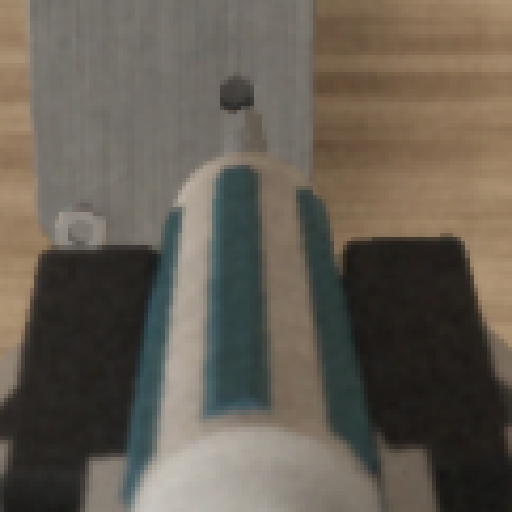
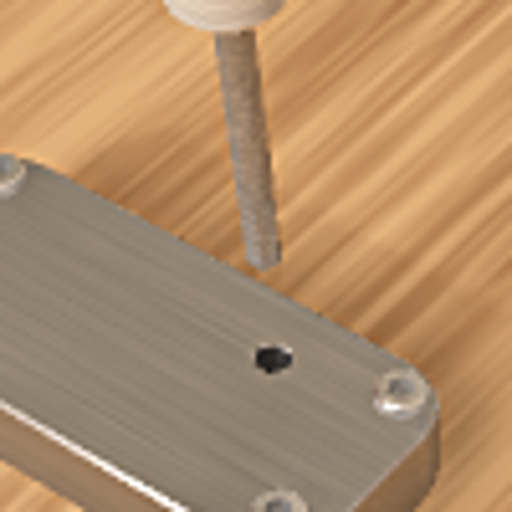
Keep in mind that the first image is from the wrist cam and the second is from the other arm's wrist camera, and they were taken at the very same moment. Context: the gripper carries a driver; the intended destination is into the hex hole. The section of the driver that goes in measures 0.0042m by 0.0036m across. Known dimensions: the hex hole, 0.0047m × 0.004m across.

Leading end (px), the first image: (245, 125)
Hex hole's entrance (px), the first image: (237, 95)
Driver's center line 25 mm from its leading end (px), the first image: (247, 186)
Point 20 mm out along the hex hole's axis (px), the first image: (248, 135)
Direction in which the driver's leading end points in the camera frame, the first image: [0.00, -0.36, 0.93]
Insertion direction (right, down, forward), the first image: [-0.05, -0.36, 0.93]
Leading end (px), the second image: (264, 258)
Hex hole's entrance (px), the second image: (272, 357)
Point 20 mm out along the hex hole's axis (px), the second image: (262, 228)
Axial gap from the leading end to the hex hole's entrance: 15.5 mm
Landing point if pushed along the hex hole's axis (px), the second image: (272, 357)
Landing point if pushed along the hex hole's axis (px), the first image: (237, 95)
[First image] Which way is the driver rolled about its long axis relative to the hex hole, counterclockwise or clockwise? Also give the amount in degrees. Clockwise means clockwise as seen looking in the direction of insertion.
Unclear from this view: somewhere between 7 deg clockwise and 22 deg counterclockwise. A closer look or another angle would help.
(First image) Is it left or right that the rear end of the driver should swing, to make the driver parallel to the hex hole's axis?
Right
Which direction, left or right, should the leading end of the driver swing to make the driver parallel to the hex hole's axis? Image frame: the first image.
Left
